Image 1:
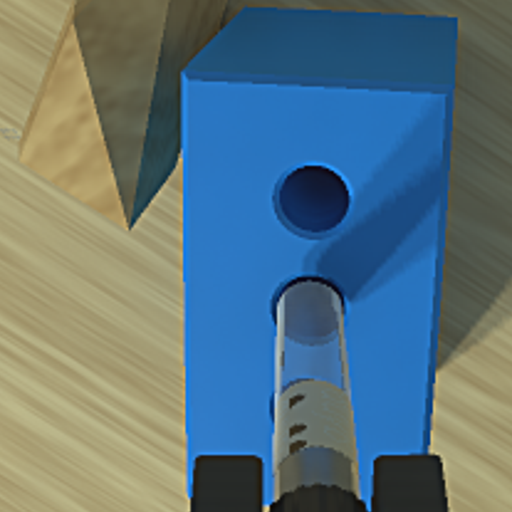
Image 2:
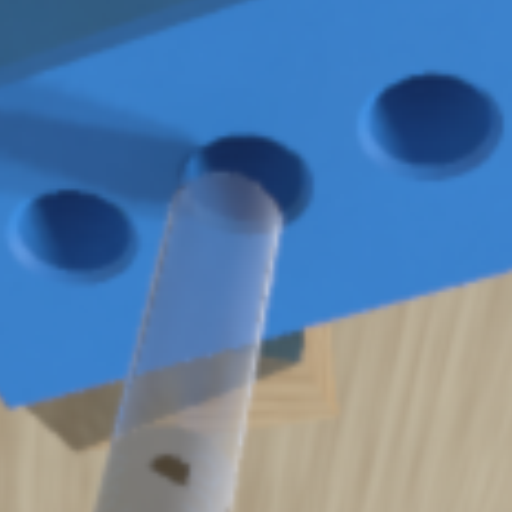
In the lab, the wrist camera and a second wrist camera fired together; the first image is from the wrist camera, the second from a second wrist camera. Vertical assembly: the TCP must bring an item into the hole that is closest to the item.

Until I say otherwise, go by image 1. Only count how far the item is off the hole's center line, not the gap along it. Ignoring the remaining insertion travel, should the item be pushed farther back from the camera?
Yes.
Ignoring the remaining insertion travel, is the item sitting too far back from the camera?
No.
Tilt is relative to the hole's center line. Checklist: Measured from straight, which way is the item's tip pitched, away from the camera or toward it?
The tip is pitched 2° away from the camera.
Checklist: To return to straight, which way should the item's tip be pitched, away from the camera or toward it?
The tip should be pitched 2° toward the camera.
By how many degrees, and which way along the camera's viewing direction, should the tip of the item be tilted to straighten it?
2° toward the camera
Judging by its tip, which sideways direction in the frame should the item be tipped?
Right
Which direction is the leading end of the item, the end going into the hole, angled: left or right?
left
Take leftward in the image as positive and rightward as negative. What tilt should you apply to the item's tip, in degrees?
-8°
